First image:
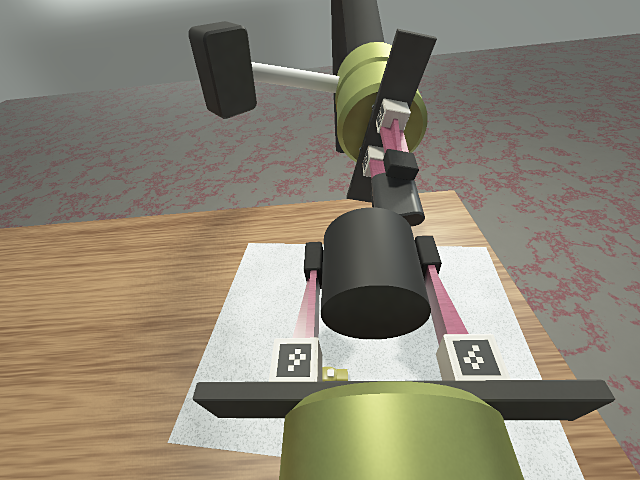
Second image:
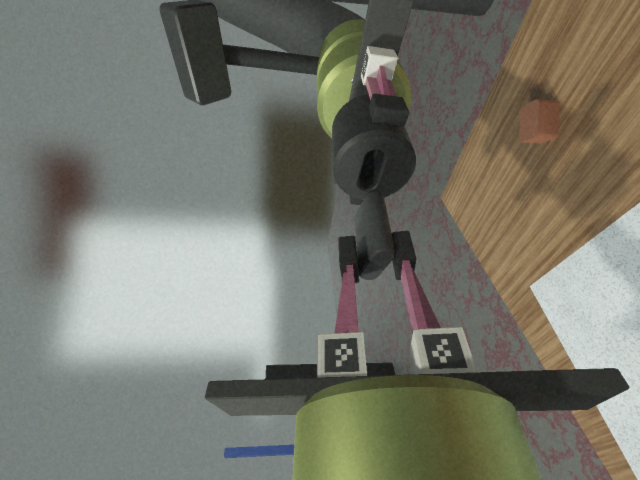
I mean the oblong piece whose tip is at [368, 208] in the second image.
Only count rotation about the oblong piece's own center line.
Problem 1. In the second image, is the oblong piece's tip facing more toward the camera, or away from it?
away
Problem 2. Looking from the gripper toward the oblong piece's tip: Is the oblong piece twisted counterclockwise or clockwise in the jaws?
clockwise
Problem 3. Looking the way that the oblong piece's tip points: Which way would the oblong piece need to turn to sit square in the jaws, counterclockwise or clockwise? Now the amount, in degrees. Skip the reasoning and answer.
counterclockwise, 27.0 deg
